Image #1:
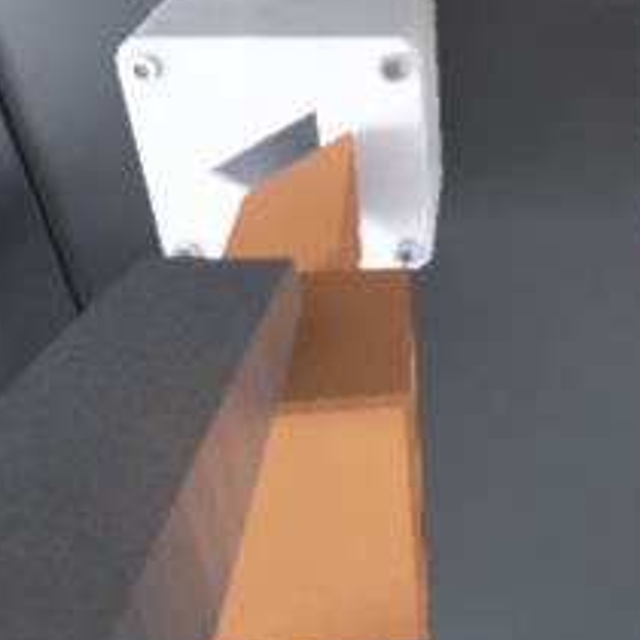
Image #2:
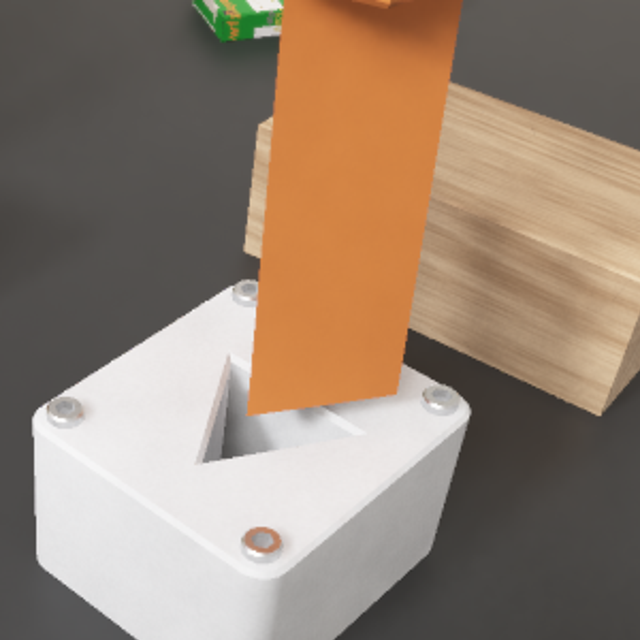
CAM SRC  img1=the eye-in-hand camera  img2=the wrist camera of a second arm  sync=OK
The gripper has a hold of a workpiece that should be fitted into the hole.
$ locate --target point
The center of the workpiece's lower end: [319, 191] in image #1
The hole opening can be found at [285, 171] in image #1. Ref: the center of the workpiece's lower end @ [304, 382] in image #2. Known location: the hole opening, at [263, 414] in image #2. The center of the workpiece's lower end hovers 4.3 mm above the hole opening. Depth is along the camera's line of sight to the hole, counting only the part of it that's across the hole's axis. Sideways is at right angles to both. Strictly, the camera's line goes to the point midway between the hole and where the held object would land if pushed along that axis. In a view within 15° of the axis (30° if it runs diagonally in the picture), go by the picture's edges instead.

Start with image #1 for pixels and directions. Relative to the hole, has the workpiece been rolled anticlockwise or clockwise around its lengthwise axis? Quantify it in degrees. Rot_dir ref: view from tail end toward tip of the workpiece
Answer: 0°

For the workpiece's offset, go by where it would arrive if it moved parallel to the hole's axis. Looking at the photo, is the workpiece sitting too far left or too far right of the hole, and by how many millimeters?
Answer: Too far right, 7.9 mm

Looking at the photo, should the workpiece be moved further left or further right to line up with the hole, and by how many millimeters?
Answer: Further left, 7.9 mm

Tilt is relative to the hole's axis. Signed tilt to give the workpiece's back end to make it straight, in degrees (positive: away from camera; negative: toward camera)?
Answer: +9°

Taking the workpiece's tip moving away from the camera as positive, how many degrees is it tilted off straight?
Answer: 9°

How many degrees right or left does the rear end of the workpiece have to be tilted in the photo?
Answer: 3° left.

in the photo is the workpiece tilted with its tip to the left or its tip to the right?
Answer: left
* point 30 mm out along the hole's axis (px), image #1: [252, 251]
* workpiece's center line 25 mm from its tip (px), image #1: [309, 245]
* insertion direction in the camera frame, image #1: [0.02, -0.55, 0.83]
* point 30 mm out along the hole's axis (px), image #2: [283, 271]
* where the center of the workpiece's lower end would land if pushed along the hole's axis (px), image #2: [301, 401]
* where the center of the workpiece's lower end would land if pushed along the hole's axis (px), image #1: [322, 181]

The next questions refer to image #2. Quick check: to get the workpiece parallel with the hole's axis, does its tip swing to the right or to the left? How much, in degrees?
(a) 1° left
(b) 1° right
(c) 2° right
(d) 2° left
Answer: d
